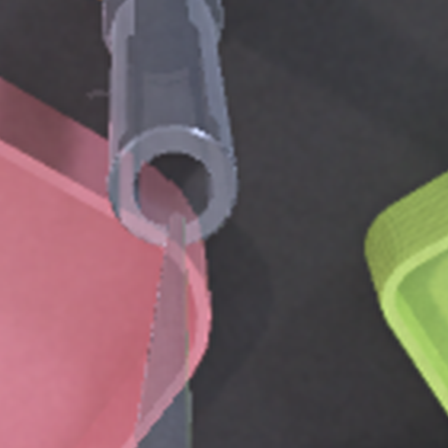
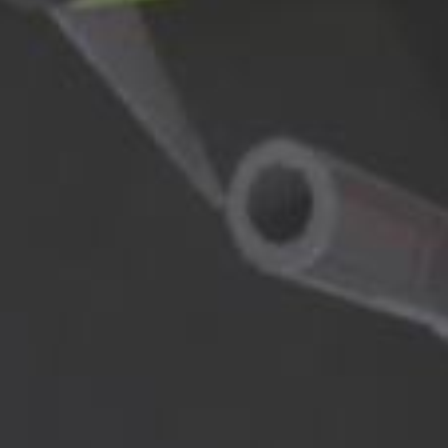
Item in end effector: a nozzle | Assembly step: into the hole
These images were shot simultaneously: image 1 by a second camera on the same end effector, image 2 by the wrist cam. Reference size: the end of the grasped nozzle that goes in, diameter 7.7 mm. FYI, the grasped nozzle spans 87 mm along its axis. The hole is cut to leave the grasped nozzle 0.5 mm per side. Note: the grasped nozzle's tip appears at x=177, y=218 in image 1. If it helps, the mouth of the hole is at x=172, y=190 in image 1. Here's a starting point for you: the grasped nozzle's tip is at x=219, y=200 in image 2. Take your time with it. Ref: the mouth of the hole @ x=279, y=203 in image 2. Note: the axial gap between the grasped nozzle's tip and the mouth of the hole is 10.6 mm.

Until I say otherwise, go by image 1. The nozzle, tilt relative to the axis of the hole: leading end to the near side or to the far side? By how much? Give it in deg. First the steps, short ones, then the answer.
If it were straight, the nozzle would be seen about 27° from end-on
It's seen about 47° from end-on
Its rear end leans 47 - 27 = 20° to the far side, so its leading end points to the near side
Answer: 20° to the near side

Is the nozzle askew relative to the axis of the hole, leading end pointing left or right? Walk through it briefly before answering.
Leading end at x=177, y=218
20 mm back along its center line: x=166, y=381
If it were straight, that would be at x=184, y=326
The difference has a component of 22.3 px left
At about 11.18 px/mm, that's 22.3 / 11.18 = 2.0 mm
Its rear end leans asin(2.0 / 20) = 6° that way, so its leading end points right
Answer: Right

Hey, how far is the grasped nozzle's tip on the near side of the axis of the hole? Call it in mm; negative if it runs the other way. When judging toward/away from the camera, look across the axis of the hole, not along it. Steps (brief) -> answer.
Image 1: leading end at x=177, y=218, hole at x=172, y=190
Image 2: leading end at x=219, y=200, hole at x=279, y=203
Let g be the gap along the axis, d the offset away from image 1's camera, and s the offset to the right in image 1
s ≈ 0.3 mm
In image 1 it looks 2.7 mm out along the axis: 0.44 g + 0.9 d = 2.7
In image 2 it looks 6.1 mm out along the axis: 0.53 g - 0.12 d + 0.84 s = 6.1
Solving: g = 10.5 mm, d = -2.2 mm
Answer: 2.2
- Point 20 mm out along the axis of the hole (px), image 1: x=179, y=285
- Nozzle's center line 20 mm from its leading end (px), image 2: x=158, y=106
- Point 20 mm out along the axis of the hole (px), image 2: x=180, y=163
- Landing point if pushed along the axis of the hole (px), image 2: x=269, y=219
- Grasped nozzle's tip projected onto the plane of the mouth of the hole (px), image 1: x=174, y=171

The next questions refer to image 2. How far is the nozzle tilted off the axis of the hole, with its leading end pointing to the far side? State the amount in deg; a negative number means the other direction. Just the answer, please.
9

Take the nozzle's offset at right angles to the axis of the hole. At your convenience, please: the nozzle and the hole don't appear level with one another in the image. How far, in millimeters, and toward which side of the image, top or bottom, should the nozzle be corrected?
Toward the top, 2.0 mm

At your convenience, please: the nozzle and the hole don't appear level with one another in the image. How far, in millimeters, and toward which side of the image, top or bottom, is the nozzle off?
Toward the bottom, 2.0 mm
